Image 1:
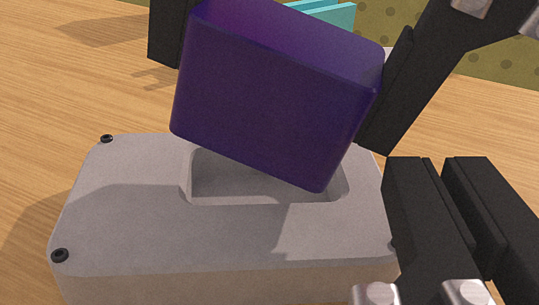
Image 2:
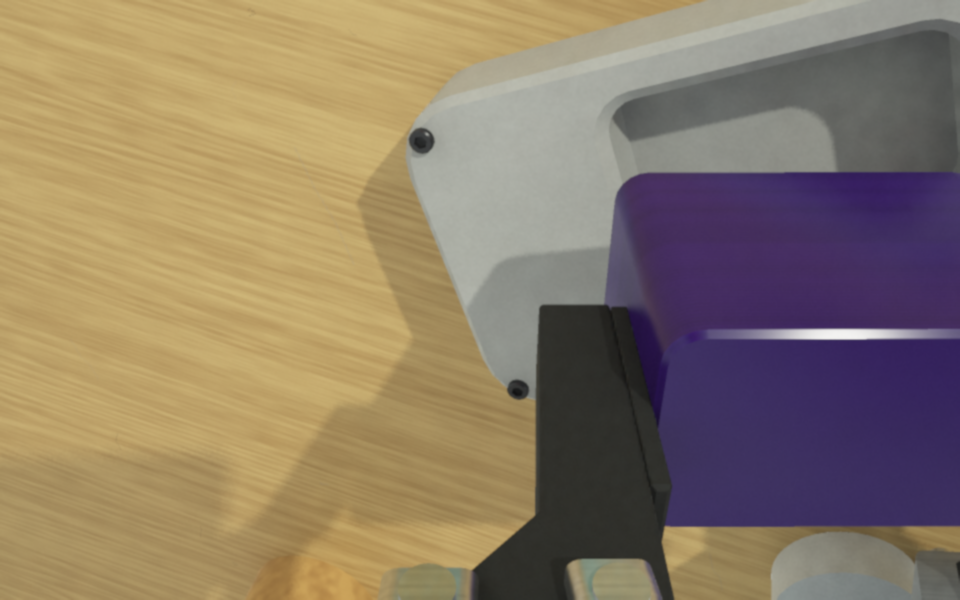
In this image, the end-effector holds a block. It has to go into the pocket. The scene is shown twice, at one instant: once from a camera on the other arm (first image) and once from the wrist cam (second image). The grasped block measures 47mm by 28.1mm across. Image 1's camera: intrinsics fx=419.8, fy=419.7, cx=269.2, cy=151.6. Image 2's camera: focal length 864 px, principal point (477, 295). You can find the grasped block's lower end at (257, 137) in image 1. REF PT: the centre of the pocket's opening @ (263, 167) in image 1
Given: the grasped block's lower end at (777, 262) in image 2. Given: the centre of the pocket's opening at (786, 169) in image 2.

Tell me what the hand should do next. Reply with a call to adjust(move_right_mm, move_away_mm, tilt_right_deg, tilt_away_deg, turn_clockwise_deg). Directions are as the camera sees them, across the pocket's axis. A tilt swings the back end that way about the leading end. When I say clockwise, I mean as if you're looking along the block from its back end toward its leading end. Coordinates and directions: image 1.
adjust(2.1, 6.3, -14, 5, -20)
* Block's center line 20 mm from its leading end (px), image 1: (277, 81)
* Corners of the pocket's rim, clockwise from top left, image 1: (190, 142), (327, 140), (346, 197), (183, 201)
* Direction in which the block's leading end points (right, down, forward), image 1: [-0.29, 0.72, 0.63]
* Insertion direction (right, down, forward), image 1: [-0.04, 0.80, 0.59]
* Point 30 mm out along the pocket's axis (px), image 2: (794, 273)
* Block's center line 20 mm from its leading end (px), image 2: (826, 352)
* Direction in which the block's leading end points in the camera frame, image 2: [0.00, -0.57, 0.82]
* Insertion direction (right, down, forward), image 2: [0.25, -0.54, 0.80]
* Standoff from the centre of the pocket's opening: 16.4 mm
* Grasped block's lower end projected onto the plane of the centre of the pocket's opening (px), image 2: (775, 207)
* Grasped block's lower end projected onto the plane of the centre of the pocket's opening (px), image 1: (256, 179)
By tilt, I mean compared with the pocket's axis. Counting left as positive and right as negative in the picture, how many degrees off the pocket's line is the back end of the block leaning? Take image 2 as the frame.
-14°
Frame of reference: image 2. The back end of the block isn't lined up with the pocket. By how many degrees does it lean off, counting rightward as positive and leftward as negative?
+14°
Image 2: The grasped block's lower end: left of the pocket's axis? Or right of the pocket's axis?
Left
